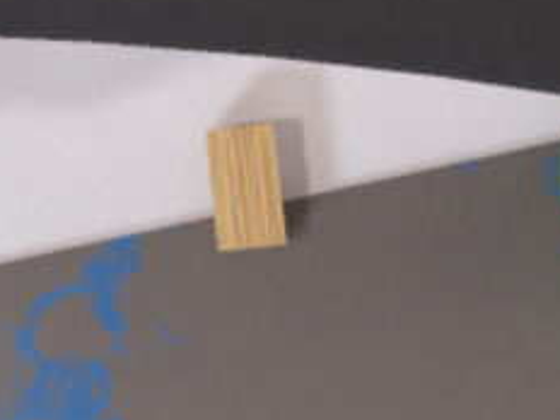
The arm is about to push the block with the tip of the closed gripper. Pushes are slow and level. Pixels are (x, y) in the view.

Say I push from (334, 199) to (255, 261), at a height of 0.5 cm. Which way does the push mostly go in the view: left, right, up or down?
left

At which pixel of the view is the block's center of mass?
(244, 188)

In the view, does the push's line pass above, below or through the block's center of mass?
Below it

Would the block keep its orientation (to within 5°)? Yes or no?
No
